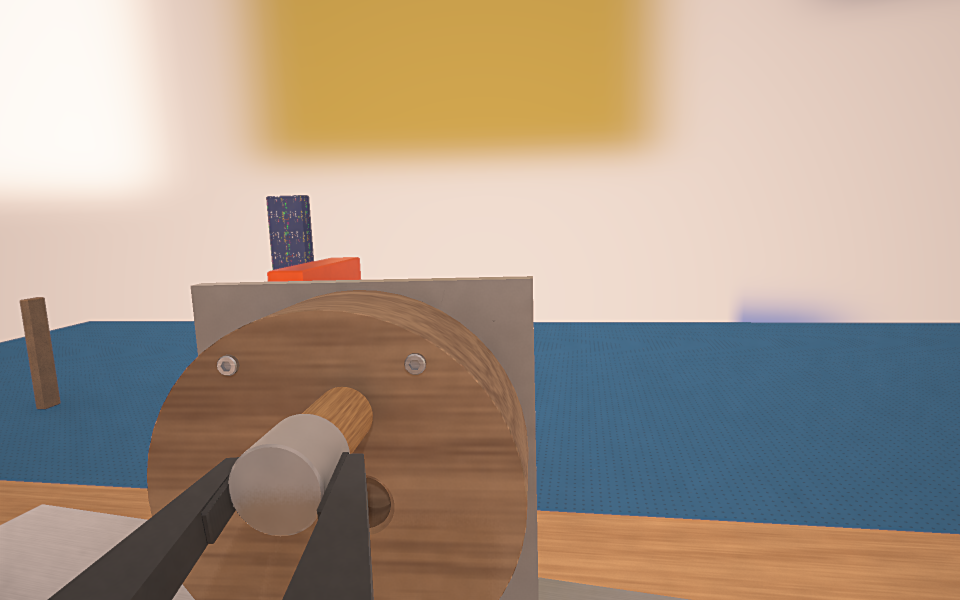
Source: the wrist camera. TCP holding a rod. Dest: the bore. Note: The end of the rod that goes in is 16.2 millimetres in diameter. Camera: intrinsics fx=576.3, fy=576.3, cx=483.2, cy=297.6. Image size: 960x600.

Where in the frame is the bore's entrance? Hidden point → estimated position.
[362, 505]
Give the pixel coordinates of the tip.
[344, 414]
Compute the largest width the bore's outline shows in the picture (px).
56
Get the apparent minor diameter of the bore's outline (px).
50
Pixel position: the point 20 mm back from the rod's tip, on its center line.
[317, 444]
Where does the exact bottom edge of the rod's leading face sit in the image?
[345, 442]
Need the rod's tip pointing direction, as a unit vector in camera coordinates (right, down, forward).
[0.08, -0.16, 0.98]
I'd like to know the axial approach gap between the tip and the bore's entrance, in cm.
0.55
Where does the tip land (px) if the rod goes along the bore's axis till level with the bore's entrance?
[350, 407]
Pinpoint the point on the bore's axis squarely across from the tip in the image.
[356, 515]
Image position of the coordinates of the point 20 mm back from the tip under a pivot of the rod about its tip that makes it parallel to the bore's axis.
[317, 444]
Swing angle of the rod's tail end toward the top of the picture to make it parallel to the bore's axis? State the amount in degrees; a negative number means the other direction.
0
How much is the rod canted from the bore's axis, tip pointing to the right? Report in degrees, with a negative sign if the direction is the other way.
0
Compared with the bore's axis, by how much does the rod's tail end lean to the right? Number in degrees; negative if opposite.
0
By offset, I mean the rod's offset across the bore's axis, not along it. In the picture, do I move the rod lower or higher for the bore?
Move it lower in the picture.
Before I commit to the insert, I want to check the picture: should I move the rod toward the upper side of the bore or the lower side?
Move it toward the lower side in the picture.
